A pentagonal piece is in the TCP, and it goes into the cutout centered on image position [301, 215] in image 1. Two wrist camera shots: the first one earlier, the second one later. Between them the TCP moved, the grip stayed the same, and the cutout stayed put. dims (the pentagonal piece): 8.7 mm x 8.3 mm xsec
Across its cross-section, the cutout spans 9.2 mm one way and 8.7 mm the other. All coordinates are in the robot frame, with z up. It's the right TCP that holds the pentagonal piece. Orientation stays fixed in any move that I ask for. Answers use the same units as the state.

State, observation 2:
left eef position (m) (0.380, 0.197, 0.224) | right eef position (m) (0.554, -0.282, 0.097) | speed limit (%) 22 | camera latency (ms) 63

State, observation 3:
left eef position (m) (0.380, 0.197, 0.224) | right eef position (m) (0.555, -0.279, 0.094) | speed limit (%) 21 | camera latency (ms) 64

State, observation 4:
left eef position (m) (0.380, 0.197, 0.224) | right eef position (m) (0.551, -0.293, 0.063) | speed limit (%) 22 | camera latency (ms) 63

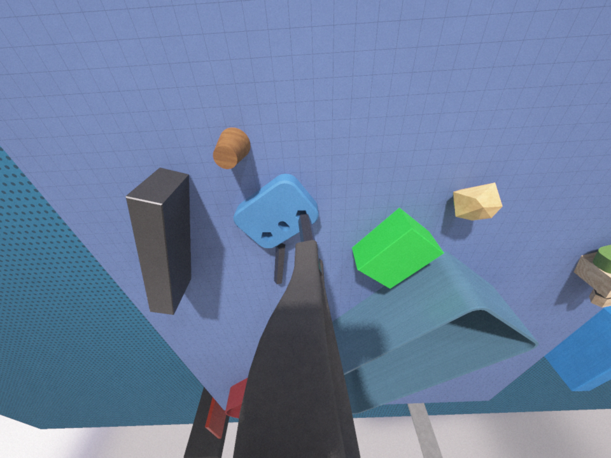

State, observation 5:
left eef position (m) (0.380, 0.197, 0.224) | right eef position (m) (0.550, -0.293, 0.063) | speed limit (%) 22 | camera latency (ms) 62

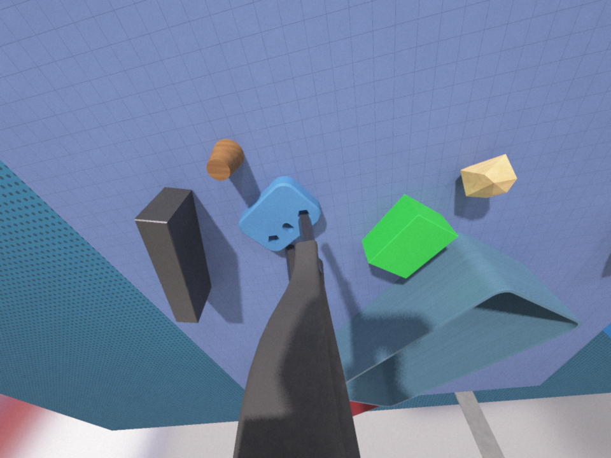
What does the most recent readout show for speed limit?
22%

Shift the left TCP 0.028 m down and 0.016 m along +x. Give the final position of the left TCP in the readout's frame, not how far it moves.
(0.396, 0.197, 0.196)
